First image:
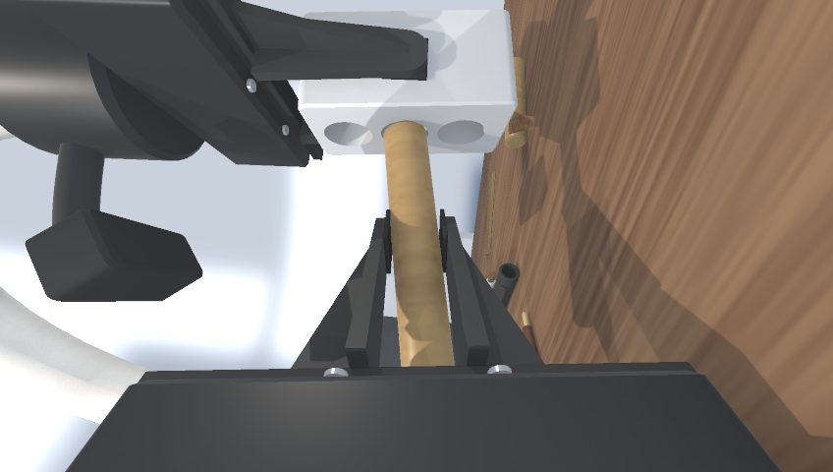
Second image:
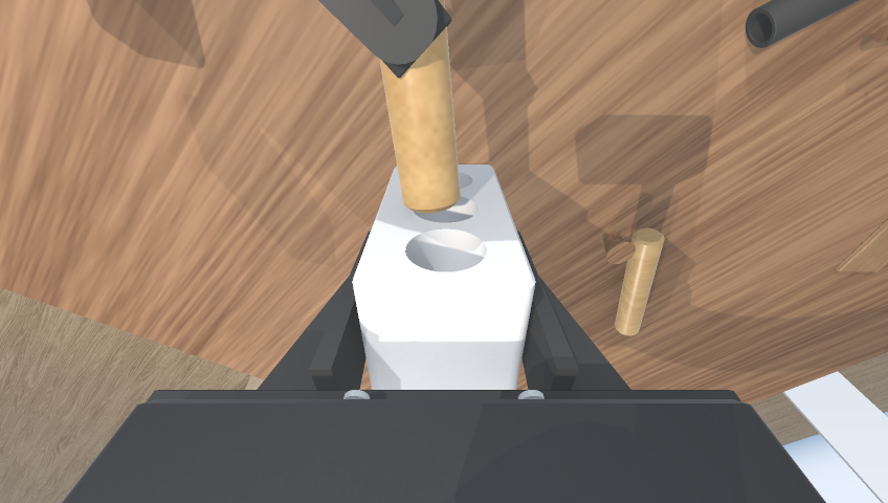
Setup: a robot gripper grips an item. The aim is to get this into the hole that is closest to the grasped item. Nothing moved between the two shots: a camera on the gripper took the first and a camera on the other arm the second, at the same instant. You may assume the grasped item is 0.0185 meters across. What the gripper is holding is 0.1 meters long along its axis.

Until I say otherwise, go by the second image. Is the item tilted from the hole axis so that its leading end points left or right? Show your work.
Leading end at (432, 204)
30 mm back along its center line: (420, 104)
If it were straight, that would be at (430, 104)
The difference has a component of 10.6 px left
At about 3.58 px/mm, that's 10.6 / 3.58 = 3.0 mm
Its rear end leans asin(3.0 / 30) = 6° that way, so its leading end points right
Answer: Right

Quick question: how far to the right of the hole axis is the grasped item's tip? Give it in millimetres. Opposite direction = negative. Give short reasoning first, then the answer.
Leading end at (432, 204), hole at (445, 207)
Gap along the axis ≈ 1.1 mm
Pushed straight in, it lands at (432, 207)
Its miss has a component of 13.0 px left
Scale that way ≈ 3.08 px/mm
Offset = 13.0 / 3.08 = 4.2 mm
Answer: -4.2

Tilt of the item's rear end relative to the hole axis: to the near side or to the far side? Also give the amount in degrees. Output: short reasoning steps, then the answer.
If it were straight, the item would be seen about 65° from end-on
It's seen about 70° from end-on
Its rear end leans 70 - 65 = 5° to the far side, so its leading end points to the near side
Answer: Far side, 5°
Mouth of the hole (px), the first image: (404, 134)
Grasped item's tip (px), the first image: (404, 131)
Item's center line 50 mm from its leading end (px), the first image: (415, 241)
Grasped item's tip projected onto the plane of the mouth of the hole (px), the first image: (404, 129)
